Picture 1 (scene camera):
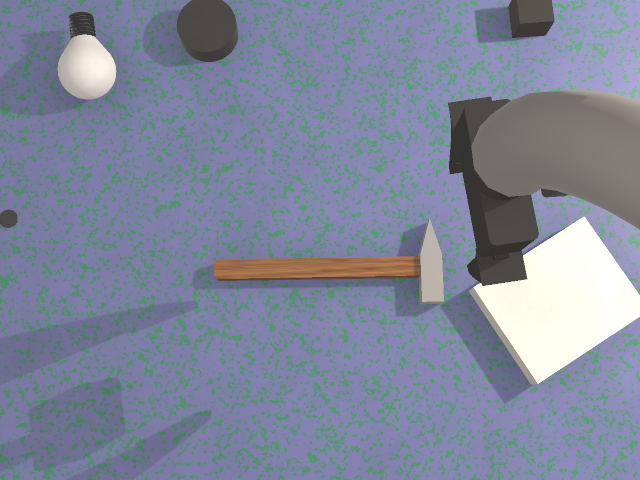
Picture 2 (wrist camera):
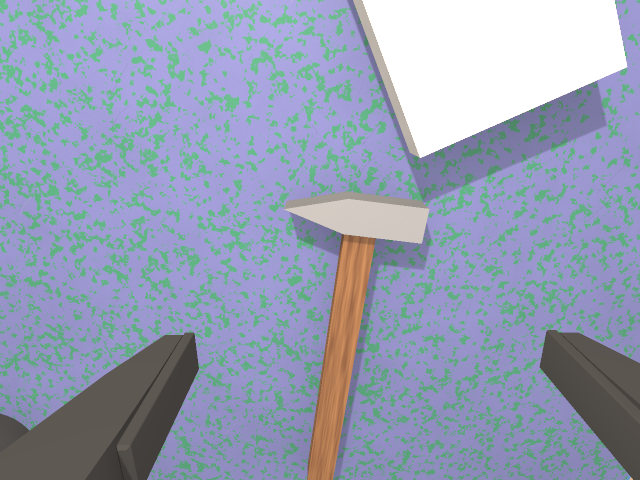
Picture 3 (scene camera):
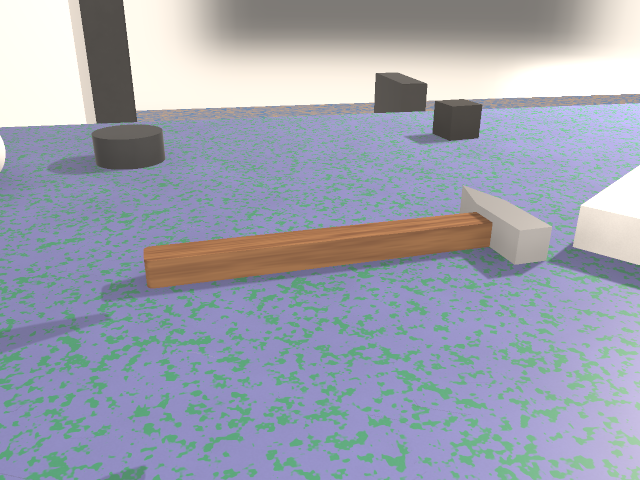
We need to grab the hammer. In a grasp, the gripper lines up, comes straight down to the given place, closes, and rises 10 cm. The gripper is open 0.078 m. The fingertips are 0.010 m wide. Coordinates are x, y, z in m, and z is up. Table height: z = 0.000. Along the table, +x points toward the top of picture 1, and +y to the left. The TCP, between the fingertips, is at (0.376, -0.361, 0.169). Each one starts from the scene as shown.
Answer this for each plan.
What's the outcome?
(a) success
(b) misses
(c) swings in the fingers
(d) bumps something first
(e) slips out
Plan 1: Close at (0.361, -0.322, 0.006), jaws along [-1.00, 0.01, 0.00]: a
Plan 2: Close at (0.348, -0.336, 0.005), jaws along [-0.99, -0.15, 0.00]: a
